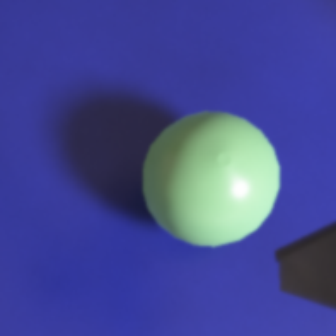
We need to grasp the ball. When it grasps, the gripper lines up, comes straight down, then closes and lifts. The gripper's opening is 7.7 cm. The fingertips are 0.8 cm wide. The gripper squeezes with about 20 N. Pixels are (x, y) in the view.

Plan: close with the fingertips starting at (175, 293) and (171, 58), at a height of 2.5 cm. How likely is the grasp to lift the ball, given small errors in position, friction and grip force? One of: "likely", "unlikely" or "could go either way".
could go either way
